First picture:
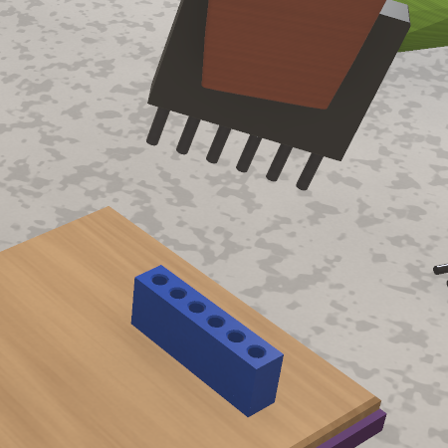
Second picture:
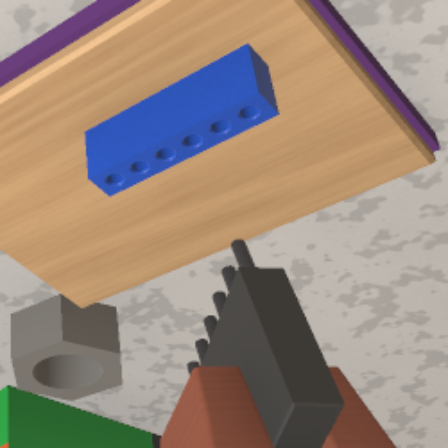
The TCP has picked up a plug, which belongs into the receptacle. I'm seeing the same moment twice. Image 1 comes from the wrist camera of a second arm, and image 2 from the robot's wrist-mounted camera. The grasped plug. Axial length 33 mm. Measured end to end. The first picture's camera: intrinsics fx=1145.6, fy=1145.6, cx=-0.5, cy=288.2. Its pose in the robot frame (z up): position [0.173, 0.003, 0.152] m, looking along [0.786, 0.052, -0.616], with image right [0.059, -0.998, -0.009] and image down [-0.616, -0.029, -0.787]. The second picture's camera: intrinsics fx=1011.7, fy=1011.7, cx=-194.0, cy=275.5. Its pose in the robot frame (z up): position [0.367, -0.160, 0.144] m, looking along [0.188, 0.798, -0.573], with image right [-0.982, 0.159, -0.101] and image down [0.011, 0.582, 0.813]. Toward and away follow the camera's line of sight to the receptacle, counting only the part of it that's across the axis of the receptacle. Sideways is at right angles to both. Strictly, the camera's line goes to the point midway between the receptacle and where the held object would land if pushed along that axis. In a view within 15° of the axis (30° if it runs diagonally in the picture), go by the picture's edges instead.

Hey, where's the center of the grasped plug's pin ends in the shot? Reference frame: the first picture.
(226, 164)

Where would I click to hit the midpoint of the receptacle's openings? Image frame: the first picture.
(206, 314)

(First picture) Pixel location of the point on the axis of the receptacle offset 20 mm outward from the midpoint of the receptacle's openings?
(218, 223)

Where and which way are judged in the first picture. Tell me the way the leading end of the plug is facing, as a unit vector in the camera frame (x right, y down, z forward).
[-0.20, 0.71, 0.67]

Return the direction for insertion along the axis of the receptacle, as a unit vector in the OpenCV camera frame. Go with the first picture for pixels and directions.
[0.01, 0.79, 0.62]

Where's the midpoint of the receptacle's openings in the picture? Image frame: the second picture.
(179, 148)

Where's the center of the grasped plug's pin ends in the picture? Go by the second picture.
(214, 308)

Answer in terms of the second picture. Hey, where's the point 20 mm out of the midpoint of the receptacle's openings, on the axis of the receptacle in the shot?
(192, 240)

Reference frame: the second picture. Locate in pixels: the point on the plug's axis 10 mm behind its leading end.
(231, 355)

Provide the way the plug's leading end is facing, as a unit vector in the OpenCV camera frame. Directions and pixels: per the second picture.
[0.05, -0.66, 0.75]

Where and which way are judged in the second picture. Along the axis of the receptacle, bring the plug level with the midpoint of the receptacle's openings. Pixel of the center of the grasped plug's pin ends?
(189, 148)

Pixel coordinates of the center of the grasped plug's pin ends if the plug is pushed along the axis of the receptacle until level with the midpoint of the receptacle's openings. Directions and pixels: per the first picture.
(206, 320)

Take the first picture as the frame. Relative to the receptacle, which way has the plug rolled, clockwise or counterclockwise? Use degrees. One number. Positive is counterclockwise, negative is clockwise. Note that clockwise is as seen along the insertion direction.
43.3

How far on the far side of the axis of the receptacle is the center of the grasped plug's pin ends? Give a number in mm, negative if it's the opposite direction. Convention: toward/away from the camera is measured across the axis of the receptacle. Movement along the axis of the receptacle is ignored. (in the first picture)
-1.7

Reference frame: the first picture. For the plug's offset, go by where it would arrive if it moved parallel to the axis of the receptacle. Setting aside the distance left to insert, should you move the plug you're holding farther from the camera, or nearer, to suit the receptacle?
Farther

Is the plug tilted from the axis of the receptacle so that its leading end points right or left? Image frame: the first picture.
left

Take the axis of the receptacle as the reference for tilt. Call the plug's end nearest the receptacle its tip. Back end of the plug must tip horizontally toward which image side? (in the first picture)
Left

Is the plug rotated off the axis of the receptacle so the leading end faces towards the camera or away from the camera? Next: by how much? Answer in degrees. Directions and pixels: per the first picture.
away, 2.5 degrees

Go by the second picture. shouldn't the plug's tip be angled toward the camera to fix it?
yes
